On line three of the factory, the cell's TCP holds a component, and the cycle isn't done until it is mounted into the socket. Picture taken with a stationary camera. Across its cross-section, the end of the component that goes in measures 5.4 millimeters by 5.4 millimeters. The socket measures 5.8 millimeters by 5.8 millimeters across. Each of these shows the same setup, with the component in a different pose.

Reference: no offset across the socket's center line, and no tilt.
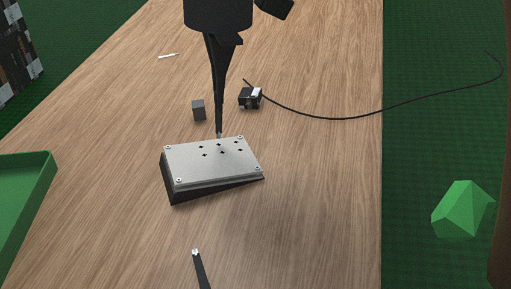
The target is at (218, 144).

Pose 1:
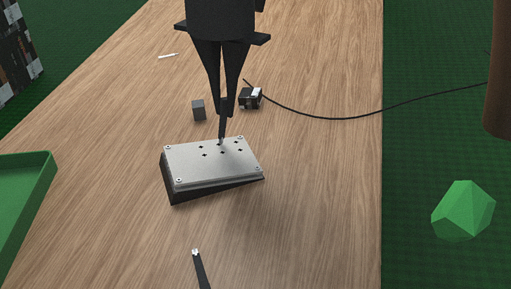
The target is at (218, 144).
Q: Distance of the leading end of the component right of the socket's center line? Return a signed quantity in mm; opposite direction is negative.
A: 2.4
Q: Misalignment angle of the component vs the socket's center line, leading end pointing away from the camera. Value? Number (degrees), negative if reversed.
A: 2.1
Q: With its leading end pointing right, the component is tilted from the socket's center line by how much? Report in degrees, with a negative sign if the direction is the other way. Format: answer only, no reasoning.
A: -4.9
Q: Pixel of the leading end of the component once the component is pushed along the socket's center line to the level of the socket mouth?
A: (220, 144)
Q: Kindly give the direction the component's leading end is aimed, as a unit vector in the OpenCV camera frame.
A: [-0.13, 0.82, 0.56]
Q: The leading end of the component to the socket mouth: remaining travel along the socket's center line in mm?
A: 2.5 mm

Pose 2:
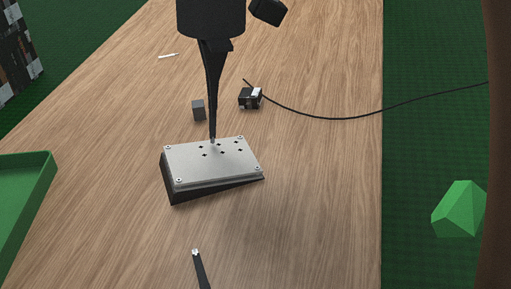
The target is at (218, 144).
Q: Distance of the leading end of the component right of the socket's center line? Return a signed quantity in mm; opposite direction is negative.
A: -7.5
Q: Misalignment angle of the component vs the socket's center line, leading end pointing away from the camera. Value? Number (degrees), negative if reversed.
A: 2.0
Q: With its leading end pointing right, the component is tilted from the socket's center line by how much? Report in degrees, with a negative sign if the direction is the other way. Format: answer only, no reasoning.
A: -0.6
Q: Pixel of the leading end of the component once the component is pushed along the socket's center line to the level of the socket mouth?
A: (212, 145)
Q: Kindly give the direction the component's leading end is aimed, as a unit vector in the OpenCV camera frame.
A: [-0.06, 0.82, 0.57]
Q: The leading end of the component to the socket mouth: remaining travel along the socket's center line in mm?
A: 3.8 mm

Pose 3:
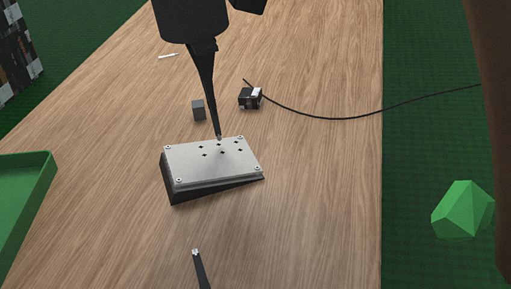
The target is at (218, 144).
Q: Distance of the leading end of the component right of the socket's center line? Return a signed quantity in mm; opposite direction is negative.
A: 1.1
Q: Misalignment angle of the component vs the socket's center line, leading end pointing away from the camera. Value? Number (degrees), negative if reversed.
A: 3.7
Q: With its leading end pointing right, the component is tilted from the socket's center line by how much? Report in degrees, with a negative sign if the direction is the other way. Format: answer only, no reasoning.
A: 10.1
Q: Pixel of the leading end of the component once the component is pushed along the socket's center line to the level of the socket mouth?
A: (219, 146)
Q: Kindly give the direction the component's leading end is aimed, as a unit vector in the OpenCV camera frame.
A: [0.13, 0.79, 0.60]
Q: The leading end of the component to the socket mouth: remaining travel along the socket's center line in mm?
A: 9.8 mm

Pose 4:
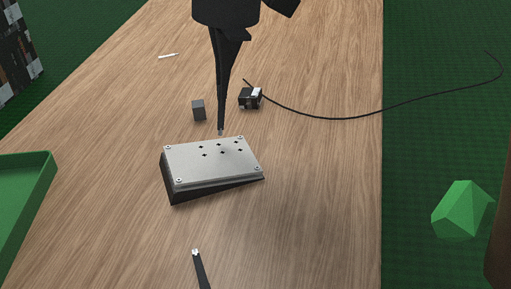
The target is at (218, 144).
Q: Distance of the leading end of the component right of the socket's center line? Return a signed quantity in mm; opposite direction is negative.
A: 1.7
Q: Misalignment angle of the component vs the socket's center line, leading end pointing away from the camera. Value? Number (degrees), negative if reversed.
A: -7.9
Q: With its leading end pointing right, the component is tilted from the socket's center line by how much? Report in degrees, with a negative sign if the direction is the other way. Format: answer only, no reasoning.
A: -2.6
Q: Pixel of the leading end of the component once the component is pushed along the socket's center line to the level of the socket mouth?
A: (220, 144)
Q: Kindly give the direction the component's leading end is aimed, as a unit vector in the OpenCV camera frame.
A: [-0.08, 0.91, 0.42]
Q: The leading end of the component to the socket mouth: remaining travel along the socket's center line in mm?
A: 13.1 mm
